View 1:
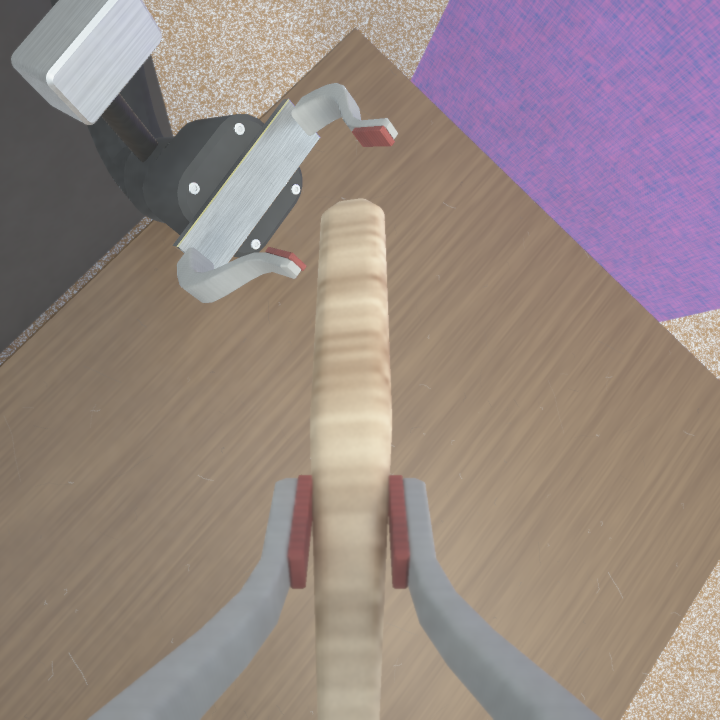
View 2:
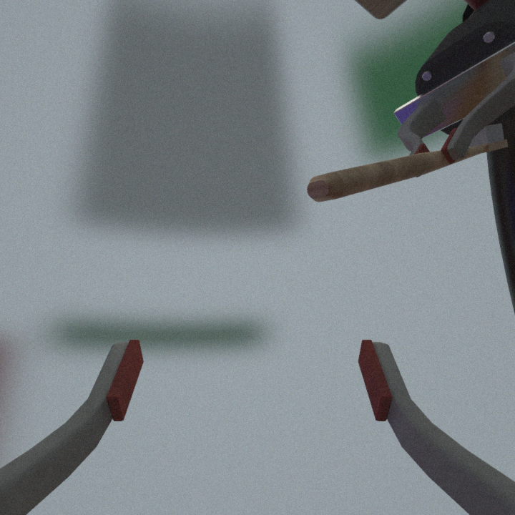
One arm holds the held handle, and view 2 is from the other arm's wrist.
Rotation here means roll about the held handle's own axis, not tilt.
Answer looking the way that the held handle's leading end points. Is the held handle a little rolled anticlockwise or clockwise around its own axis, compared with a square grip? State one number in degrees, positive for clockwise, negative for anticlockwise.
-10
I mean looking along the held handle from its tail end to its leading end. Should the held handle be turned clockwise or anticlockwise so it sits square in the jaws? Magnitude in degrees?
10° clockwise
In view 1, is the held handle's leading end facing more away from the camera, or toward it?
Away
